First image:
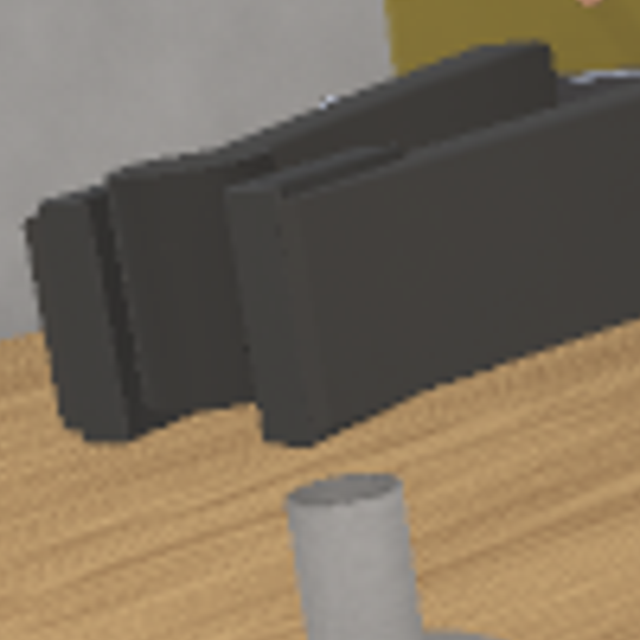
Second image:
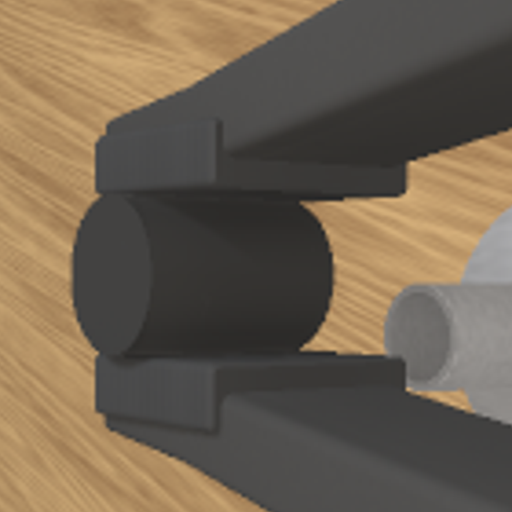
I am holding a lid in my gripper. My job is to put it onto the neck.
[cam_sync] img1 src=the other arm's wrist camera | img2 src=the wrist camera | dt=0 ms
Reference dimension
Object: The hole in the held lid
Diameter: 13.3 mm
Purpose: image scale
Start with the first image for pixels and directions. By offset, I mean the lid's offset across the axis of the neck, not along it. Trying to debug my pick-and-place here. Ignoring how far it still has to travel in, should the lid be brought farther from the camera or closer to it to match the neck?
Farther
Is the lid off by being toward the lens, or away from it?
Toward the lens, 2.3 mm.
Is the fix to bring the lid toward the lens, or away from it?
Away from the lens, 2.3 mm.
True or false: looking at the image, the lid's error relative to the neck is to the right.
False
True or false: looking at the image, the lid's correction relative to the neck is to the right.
True
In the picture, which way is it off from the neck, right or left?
left
